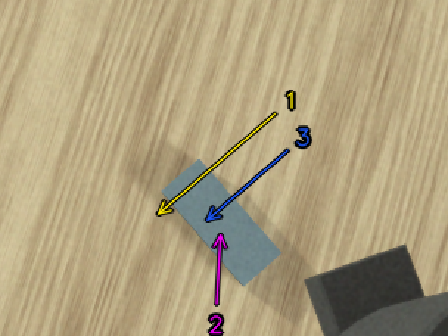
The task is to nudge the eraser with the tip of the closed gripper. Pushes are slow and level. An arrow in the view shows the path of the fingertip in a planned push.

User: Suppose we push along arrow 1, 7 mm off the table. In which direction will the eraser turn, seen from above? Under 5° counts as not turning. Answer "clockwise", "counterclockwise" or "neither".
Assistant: counterclockwise
